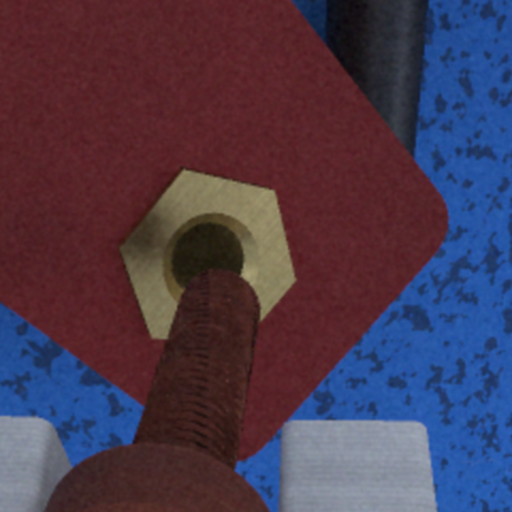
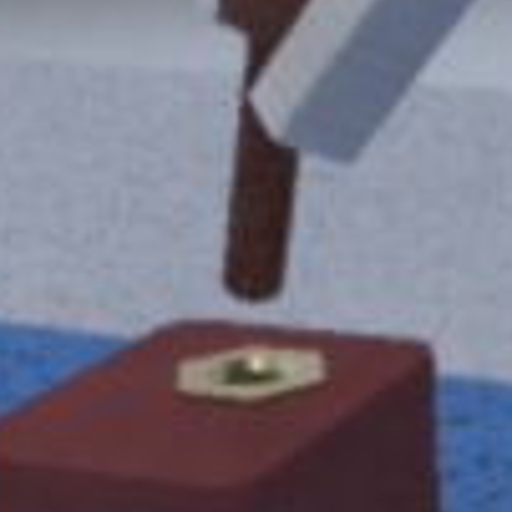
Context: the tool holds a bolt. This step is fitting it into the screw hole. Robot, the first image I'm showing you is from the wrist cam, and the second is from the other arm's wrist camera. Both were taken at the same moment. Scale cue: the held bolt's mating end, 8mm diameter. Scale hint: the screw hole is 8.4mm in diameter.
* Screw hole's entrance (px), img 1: (211, 265)
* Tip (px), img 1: (220, 307)
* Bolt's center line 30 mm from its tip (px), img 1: (182, 465)
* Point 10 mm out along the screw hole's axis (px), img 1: (243, 295)
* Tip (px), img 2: (252, 284)
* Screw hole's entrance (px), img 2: (250, 371)
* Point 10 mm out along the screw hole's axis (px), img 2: (246, 295)
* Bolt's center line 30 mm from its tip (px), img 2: (275, 82)
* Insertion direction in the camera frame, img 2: [0.03, 0.98, 0.18]
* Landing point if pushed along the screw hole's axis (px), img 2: (258, 378)
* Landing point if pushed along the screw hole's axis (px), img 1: (184, 268)
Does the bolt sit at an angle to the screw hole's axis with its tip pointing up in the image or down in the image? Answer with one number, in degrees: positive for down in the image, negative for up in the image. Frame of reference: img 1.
-0.9
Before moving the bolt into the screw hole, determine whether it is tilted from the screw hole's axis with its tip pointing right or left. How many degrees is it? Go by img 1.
Right, 24.3 degrees
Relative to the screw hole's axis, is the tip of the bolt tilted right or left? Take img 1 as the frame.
Right
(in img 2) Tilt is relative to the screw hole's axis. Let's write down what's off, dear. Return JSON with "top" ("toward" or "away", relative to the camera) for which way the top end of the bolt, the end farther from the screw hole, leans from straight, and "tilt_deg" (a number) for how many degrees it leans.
{"top": "toward", "tilt_deg": 23.1}
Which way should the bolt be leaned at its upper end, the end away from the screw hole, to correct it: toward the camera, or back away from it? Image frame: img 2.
Back away from it
